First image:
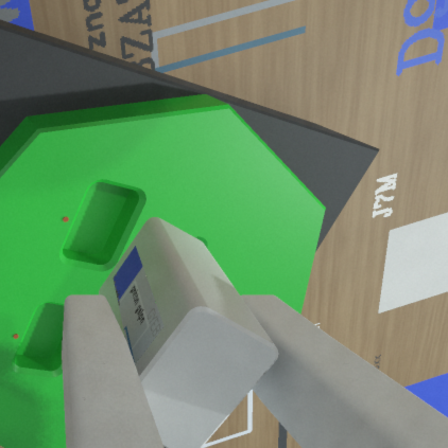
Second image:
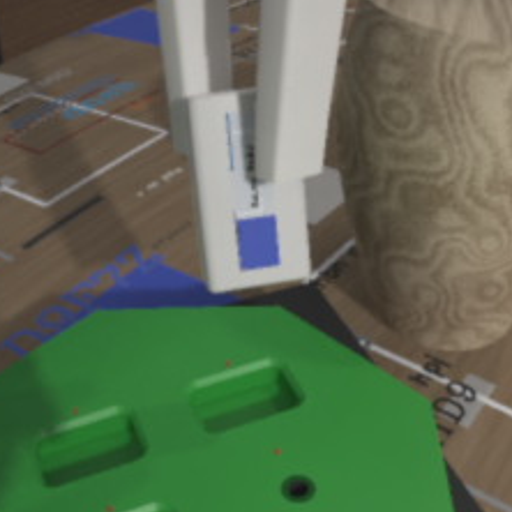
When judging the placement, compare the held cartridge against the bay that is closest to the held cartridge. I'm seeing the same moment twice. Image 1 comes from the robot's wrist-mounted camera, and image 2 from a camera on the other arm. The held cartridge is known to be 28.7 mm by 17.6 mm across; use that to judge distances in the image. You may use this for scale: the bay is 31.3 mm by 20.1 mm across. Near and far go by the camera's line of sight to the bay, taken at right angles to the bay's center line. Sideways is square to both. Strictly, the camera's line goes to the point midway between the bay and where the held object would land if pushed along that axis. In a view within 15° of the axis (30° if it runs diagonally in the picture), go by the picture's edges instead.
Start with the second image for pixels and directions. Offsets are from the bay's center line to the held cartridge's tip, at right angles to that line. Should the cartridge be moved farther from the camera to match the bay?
No
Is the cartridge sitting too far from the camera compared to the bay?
Yes
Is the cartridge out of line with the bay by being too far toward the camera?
No
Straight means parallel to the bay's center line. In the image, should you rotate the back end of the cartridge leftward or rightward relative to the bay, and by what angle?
Rightward, 5°
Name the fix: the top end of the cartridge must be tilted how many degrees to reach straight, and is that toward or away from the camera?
21 degrees toward the camera
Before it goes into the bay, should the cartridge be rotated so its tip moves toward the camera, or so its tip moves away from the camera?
It should be rotated so its tip moves away from the camera.
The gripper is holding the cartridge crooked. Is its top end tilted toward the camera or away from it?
away
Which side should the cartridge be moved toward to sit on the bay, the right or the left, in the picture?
left
